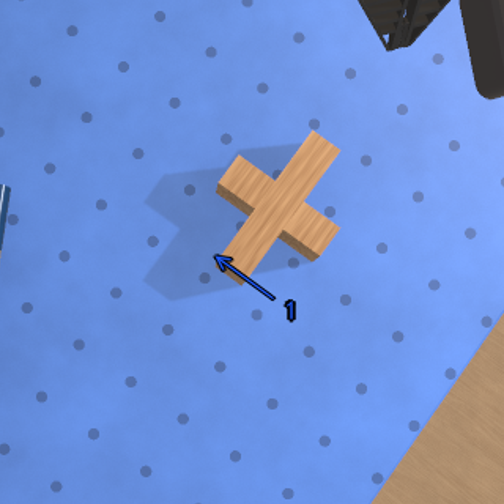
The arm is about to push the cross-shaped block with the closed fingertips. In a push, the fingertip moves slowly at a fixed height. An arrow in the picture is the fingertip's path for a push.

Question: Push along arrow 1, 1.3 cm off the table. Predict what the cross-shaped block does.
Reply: It slides, and turns clockwise by about 30° (seen from above).

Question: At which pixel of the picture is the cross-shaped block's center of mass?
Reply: (276, 209)

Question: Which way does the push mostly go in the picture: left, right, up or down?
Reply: left
